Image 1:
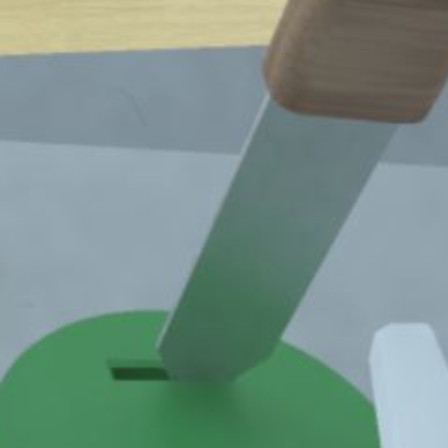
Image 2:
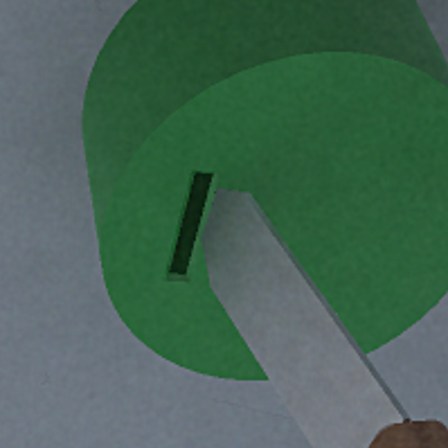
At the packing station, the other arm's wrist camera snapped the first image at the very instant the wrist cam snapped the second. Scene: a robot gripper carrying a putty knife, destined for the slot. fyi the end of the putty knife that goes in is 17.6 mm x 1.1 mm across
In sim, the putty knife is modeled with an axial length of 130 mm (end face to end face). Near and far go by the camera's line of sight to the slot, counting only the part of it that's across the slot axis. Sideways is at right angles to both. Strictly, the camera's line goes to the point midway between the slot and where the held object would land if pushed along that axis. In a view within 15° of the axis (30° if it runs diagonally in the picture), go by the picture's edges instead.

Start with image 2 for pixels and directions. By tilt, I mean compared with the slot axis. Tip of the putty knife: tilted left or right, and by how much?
Left by 13°
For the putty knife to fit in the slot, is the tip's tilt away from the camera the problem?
No
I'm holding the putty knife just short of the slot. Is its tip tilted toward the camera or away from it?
Toward the camera.
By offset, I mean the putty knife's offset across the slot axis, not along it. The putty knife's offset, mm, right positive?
3.6 mm
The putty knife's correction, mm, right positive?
-3.6 mm
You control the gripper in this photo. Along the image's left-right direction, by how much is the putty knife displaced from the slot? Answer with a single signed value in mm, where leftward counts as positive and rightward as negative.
-3.6 mm
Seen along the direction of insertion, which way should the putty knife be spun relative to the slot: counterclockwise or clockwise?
It should be spun counterclockwise.
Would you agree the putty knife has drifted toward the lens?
Yes
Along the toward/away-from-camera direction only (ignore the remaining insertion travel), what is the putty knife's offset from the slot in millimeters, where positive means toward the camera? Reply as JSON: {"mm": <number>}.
{"mm": 2.0}
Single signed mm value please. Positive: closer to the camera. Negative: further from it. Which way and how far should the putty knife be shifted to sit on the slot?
-2.0
